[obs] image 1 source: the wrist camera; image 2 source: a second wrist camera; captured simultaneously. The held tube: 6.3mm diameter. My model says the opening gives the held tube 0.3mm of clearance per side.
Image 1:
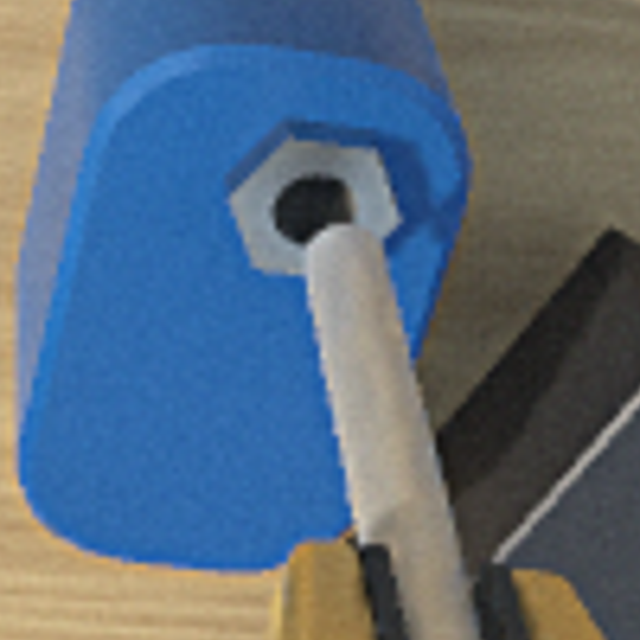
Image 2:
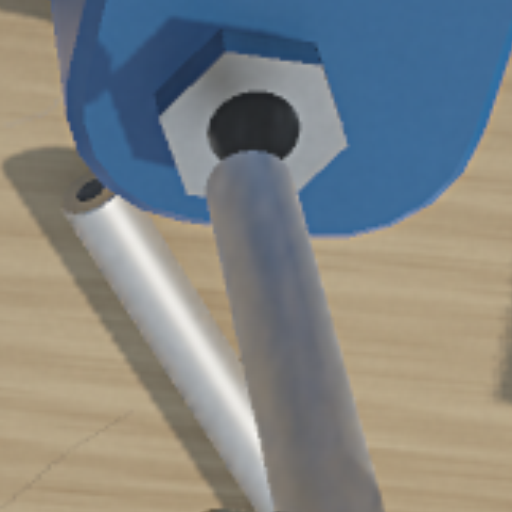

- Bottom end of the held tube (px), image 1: [343, 258]
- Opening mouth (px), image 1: [315, 211]
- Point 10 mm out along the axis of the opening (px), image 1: [331, 281]
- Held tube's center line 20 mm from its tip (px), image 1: [379, 416]
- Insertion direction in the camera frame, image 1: [0.00, -0.48, 0.88]
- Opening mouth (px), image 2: [253, 131]
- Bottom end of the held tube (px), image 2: [249, 188]
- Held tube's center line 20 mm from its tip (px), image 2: [292, 361]
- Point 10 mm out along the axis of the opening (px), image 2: [273, 207]
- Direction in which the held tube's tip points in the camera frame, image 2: [0.00, -0.48, 0.88]
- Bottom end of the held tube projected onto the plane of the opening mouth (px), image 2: [236, 134]
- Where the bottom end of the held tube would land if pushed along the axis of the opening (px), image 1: [331, 208]

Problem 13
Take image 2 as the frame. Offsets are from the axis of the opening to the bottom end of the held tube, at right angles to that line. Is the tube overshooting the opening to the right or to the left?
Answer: left

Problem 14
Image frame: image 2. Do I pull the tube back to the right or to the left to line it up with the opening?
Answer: right

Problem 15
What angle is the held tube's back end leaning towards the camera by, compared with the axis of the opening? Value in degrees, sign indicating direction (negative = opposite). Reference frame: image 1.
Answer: 0
